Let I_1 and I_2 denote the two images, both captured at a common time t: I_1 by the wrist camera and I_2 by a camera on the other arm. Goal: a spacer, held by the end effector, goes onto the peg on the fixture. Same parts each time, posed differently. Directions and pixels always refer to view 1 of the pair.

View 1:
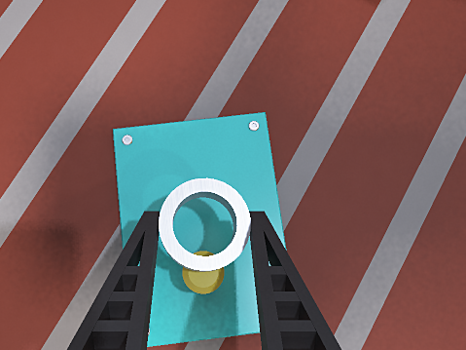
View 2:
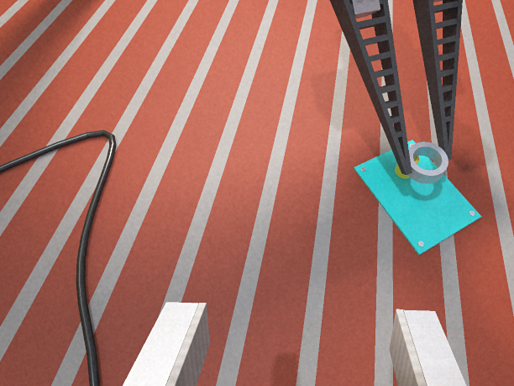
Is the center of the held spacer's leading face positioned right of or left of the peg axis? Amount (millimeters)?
left, 0.1 mm
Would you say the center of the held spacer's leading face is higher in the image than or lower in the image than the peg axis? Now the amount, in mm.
higher, 14.0 mm
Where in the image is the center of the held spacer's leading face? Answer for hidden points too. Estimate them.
[203, 227]
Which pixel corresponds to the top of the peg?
[203, 272]
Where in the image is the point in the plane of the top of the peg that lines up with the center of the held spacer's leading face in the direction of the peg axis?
[203, 229]

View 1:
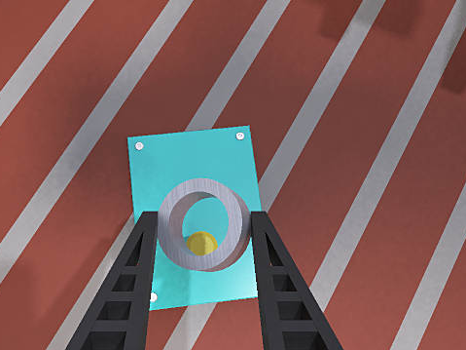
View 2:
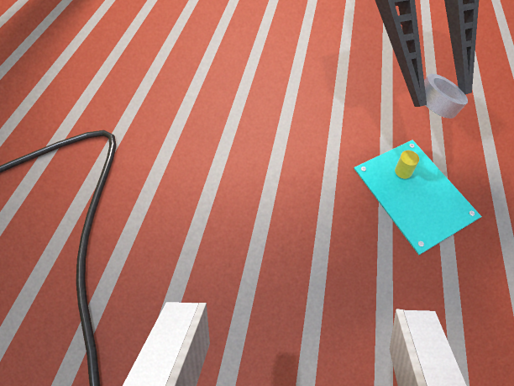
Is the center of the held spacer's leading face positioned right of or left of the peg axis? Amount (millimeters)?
0.0 mm
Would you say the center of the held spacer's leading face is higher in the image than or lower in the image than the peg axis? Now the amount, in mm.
lower, 0.2 mm
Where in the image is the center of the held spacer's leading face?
[210, 227]
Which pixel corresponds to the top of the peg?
[201, 247]
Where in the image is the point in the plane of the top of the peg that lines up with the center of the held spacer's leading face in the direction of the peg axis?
[201, 247]

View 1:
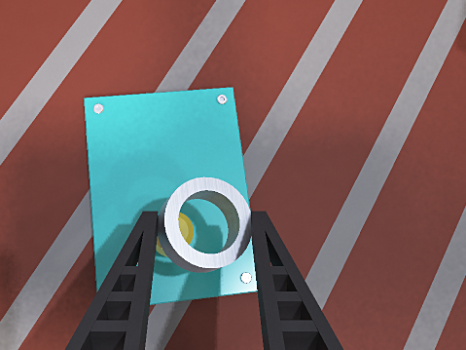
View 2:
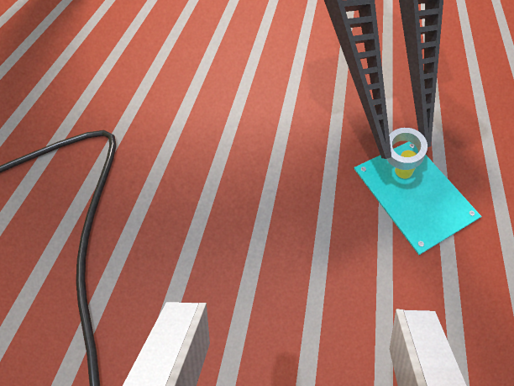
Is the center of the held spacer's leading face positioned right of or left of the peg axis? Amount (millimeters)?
right, 7.9 mm
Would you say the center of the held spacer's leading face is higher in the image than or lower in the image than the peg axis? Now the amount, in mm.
lower, 0.3 mm
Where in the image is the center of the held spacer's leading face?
[199, 228]
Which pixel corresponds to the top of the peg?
[173, 230]
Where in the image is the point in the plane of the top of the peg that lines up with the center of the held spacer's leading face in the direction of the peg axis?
[197, 232]
